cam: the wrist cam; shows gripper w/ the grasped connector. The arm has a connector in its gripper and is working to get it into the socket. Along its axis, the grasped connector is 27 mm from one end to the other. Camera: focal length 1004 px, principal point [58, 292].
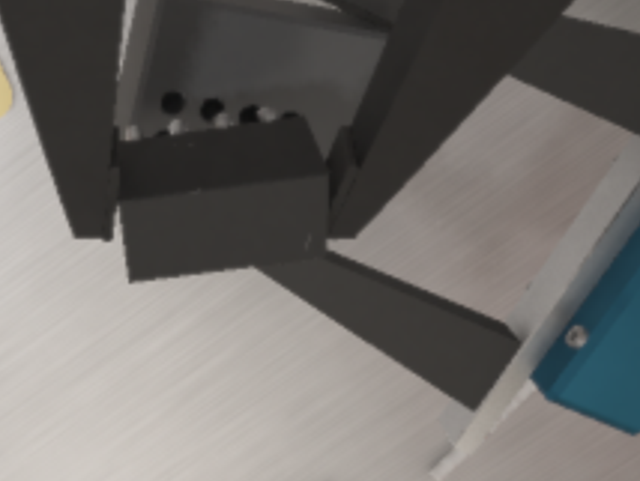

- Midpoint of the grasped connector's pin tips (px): [201, 142]
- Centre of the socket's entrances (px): [227, 133]
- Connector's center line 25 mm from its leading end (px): [223, 223]
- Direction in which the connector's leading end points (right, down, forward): [-0.03, -0.64, 0.77]
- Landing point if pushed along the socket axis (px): [185, 118]
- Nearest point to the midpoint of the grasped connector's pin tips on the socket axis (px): [245, 158]

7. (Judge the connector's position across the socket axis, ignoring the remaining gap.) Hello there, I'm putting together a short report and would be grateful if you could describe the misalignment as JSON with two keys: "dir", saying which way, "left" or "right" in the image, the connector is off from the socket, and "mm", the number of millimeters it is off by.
{"dir": "left", "mm": 8.4}

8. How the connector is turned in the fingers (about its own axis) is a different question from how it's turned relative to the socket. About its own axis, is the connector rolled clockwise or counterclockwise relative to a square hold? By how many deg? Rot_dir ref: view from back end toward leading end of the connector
Counterclockwise, 8°

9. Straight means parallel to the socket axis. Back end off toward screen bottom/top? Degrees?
Toward screen bottom, 14°

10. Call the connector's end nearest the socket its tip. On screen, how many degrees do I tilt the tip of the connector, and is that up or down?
14°, down

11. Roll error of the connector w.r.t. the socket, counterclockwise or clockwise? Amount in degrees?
Counterclockwise, 19°

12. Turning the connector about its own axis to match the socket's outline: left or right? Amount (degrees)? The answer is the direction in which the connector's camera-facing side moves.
Right, 19°

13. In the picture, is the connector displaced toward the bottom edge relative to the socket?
No

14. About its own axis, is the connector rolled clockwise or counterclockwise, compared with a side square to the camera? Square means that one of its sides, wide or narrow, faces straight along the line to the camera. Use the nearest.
Clockwise
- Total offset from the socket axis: 9.0 mm
